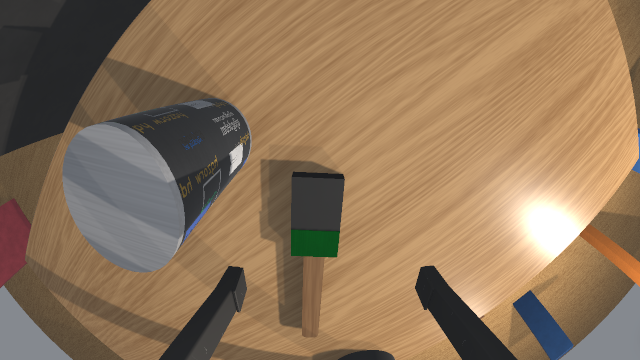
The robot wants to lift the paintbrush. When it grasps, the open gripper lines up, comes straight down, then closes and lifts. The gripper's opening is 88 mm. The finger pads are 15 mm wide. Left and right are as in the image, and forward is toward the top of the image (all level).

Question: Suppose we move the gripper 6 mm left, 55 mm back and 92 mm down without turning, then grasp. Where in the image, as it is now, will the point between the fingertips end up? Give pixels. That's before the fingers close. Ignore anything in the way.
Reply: [319, 258]

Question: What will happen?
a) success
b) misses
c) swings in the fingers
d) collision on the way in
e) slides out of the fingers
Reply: a
